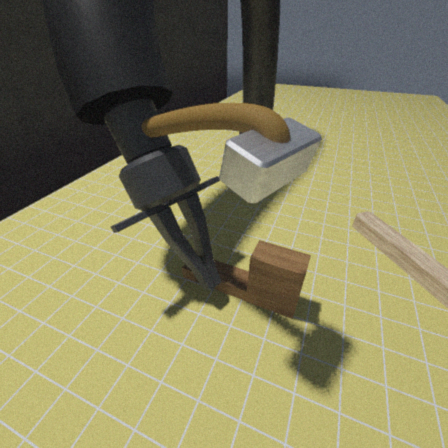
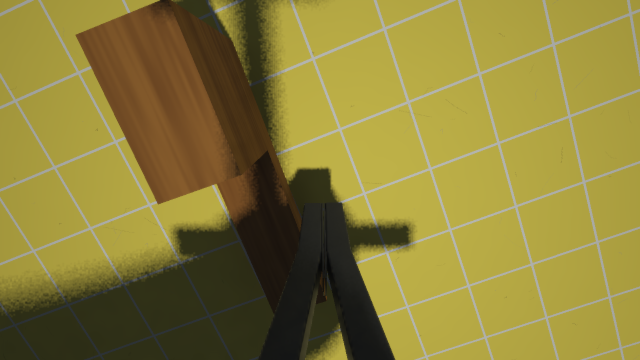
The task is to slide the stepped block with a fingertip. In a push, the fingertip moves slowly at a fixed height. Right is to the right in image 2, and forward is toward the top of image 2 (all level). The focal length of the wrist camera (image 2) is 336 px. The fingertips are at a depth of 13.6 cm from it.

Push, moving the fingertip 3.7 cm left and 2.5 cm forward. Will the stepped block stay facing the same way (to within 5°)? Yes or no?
Yes
